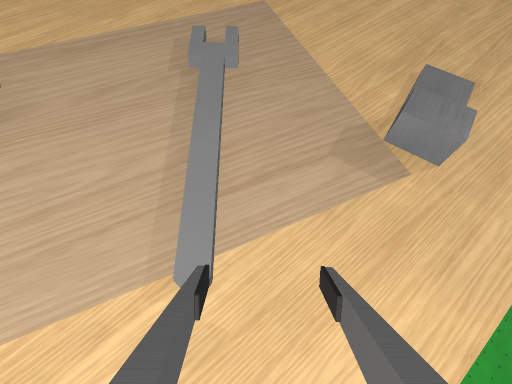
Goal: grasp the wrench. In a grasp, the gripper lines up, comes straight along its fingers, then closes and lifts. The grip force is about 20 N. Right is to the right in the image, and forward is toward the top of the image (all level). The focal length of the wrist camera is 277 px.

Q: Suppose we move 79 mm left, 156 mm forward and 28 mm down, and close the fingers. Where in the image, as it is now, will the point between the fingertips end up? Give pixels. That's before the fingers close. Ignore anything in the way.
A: (174, 110)

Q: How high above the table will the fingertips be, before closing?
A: 12 mm

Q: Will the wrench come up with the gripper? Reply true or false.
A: false

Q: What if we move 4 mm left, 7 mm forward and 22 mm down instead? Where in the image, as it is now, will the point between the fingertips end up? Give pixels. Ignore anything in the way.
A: (255, 271)

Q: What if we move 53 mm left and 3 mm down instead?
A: (173, 276)

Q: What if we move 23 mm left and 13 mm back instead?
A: (222, 299)
